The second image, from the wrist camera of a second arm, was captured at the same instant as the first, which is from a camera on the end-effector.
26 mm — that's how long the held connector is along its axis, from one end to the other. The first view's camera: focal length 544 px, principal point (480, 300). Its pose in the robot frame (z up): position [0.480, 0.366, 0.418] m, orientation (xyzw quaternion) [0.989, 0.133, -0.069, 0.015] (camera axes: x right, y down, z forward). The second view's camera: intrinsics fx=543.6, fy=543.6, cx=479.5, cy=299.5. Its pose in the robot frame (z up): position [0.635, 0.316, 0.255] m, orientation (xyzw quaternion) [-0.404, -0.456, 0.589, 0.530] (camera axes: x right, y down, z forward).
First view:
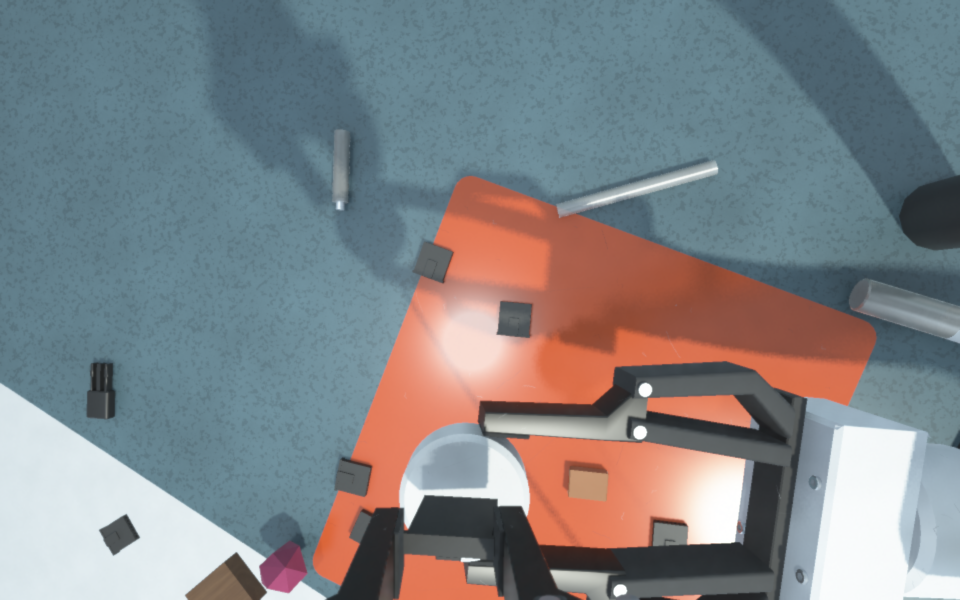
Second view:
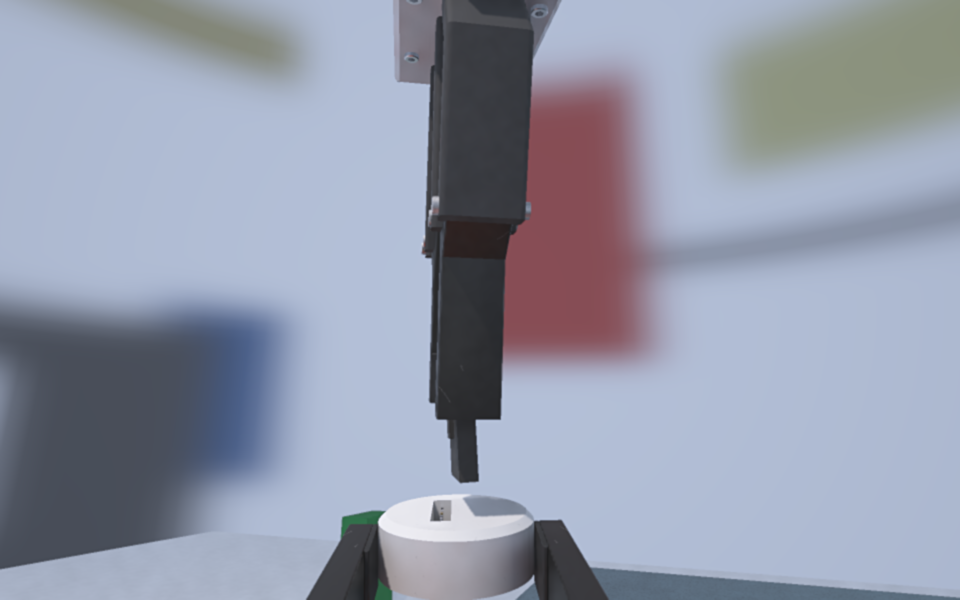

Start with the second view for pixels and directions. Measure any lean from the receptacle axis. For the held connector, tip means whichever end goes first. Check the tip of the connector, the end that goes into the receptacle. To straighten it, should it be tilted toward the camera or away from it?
Away from it
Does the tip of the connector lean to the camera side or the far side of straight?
It leans to the camera side, by 5°.
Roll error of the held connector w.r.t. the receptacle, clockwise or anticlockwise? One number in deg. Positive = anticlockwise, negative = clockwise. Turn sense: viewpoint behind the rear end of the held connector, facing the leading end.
6
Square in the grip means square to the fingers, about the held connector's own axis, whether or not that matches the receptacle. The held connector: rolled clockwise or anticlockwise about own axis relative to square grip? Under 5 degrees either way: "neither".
neither
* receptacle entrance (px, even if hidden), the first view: (460, 512)
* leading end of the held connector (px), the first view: (461, 504)
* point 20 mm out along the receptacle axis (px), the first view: (456, 541)
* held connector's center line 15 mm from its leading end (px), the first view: (453, 527)
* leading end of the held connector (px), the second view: (464, 478)
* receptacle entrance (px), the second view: (441, 509)
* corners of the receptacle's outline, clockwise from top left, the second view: (433, 500), (451, 499), (451, 521), (429, 521)
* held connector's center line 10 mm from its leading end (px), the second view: (462, 443)
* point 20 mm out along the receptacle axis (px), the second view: (441, 439)
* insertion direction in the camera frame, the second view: [0.01, 0.99, -0.13]
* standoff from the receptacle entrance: 8.7 mm
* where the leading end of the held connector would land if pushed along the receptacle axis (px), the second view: (464, 509)
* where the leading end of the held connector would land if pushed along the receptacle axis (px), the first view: (462, 493)
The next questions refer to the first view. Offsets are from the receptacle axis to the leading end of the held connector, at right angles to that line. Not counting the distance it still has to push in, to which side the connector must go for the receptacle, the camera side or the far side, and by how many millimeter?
To the far side, 6.7 mm.
